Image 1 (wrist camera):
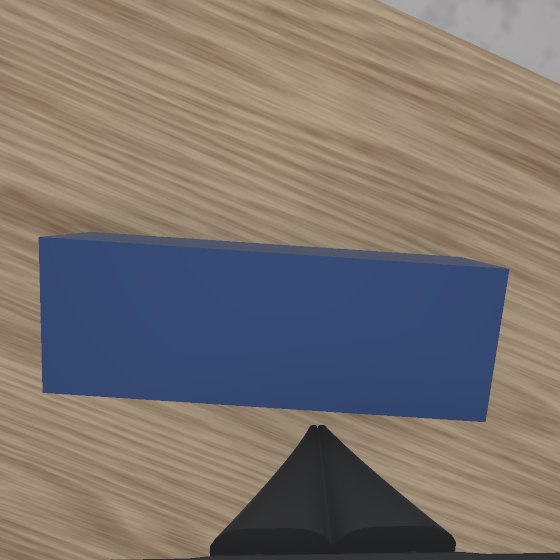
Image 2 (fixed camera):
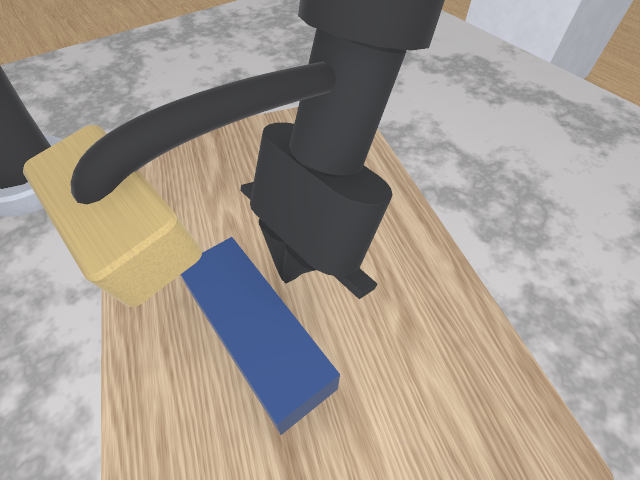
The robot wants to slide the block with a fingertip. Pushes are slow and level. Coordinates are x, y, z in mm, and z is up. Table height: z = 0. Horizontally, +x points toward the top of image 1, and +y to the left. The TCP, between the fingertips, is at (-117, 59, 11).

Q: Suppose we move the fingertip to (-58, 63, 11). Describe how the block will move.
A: It slides, and turns counterclockwise by about 30° (seen from above).

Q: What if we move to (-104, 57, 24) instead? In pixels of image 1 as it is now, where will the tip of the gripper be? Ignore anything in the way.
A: (325, 418)

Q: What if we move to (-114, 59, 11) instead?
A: (317, 427)
